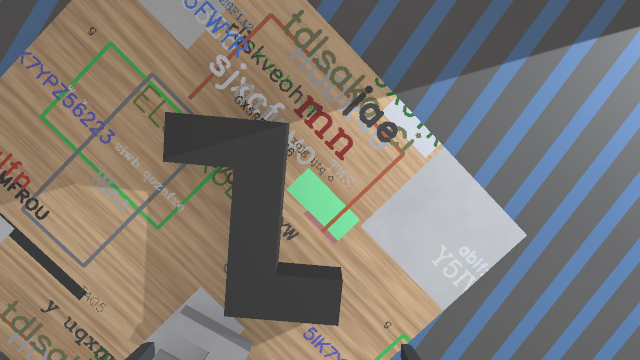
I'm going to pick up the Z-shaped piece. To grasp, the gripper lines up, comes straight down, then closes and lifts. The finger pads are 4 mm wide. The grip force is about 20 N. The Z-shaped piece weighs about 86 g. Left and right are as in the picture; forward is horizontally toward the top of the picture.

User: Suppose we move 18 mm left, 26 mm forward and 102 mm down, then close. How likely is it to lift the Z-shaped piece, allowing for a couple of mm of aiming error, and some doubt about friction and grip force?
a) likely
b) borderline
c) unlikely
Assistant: c

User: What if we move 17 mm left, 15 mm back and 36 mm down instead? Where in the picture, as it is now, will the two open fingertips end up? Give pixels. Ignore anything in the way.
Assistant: [146, 338] and [332, 339]

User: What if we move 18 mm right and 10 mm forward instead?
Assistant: [223, 310] and [471, 312]
